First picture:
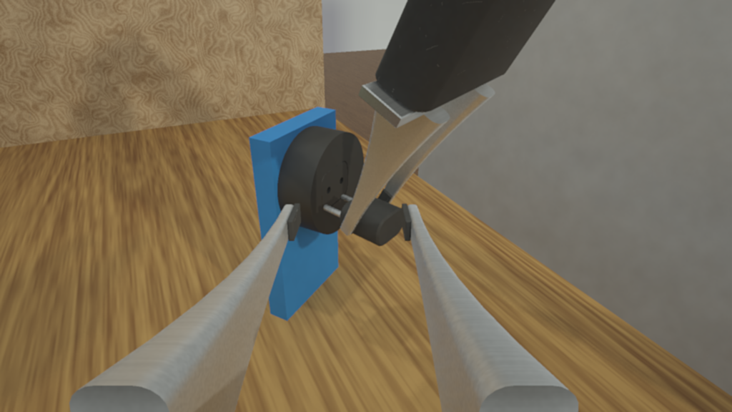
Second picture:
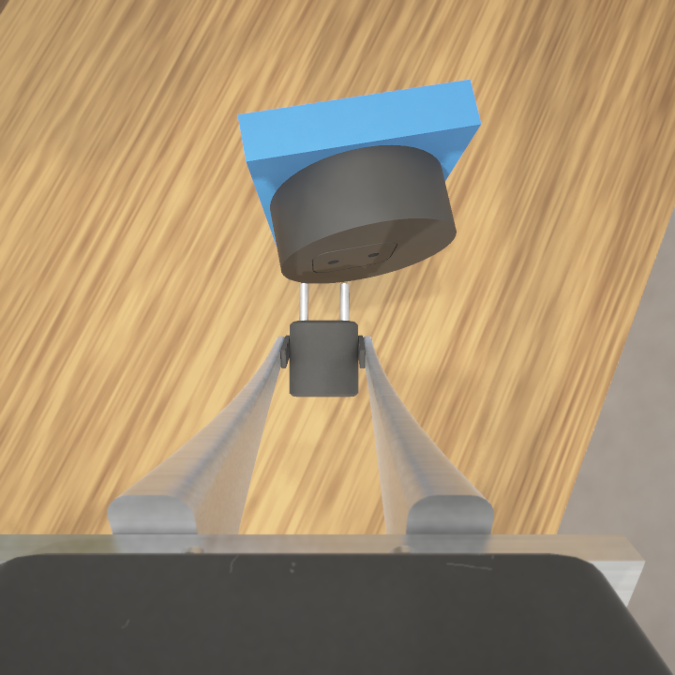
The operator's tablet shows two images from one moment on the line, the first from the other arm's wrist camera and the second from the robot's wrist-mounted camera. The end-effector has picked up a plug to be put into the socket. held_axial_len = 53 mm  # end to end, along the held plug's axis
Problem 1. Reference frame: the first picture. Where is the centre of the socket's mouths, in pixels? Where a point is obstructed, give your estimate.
x=335, y=185
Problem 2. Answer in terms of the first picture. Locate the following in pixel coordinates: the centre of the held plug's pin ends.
x=333, y=201
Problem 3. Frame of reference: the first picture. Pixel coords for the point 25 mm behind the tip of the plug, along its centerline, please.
x=360, y=213
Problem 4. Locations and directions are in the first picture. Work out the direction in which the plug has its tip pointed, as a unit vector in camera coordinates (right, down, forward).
[-0.78, -0.34, 0.52]
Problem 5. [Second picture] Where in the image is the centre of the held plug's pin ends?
x=324, y=283
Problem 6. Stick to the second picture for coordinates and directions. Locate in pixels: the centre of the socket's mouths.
x=353, y=258
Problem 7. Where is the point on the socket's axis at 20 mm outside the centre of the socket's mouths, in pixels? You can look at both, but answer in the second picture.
x=361, y=300
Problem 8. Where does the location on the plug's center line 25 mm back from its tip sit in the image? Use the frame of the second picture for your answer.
x=324, y=335
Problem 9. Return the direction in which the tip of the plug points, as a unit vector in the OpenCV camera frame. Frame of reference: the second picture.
[0.00, -1.00, 0.08]
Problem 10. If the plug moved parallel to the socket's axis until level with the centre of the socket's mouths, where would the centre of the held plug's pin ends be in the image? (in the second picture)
x=321, y=267
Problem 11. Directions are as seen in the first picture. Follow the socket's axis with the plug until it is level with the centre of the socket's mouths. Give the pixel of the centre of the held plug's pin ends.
x=324, y=199
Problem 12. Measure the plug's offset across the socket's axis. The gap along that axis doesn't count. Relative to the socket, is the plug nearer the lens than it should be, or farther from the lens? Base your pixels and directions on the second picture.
Farther
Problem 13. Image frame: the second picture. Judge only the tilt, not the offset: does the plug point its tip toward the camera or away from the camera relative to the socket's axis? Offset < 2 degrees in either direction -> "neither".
neither
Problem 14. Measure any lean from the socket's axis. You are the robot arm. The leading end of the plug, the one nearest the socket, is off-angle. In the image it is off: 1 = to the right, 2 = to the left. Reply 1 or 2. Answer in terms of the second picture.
1
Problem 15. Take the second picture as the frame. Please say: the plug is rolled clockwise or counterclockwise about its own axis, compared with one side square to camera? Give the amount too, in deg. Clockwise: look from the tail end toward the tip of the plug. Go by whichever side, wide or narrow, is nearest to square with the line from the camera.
counterclockwise, 2 degrees
